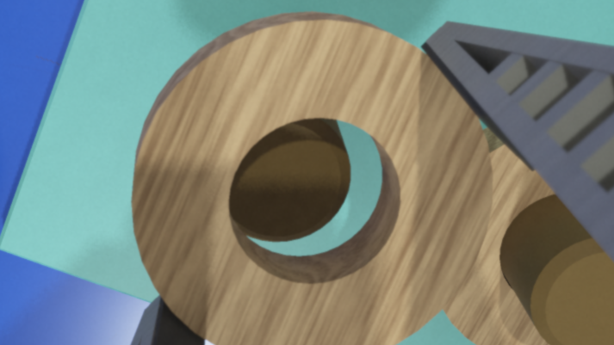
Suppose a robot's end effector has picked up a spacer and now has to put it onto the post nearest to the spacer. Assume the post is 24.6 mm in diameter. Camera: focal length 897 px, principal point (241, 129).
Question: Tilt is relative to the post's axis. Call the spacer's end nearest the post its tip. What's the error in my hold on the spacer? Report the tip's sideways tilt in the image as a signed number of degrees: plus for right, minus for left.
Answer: -6°

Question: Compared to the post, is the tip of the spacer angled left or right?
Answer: Left.

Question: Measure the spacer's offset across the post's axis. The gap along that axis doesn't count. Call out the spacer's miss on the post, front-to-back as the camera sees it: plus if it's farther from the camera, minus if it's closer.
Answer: -3.0 mm

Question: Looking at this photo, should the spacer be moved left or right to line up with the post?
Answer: It should be moved left.

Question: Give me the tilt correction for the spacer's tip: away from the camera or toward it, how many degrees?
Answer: Toward the camera, 4°
